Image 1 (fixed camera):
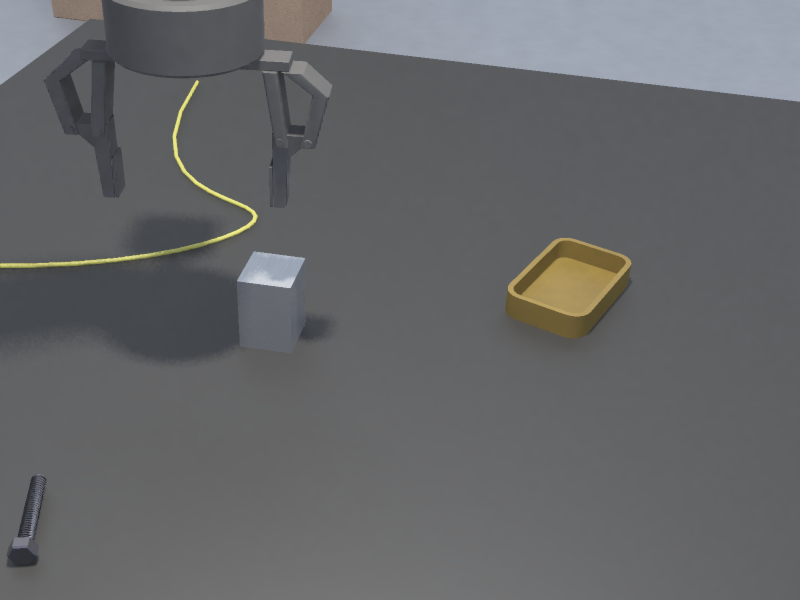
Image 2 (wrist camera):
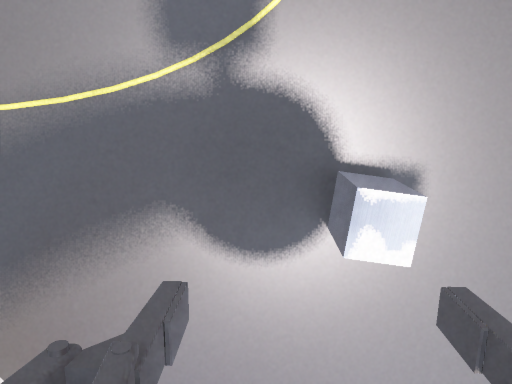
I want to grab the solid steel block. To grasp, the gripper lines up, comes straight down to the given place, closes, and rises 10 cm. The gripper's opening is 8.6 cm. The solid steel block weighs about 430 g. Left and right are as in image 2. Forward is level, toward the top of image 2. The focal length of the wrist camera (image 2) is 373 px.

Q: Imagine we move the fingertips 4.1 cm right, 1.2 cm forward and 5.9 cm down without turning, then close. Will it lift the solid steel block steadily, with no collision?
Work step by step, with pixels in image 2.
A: Open fingertips: (295, 219) and (471, 222)
Their height above the table: 4.1 cm
Way in: clear.
The fingers overlap it by 0.6 cm from their tips.
Width at the pads: 3.4 cm
Once gripped, the pads press on it about 5° from head-on.
Weight: about 430 g
Center of mass: (370, 214), 0.2 cm horizontally from the middle of where it's gripped
The pads can hold that.
Answer: Yes
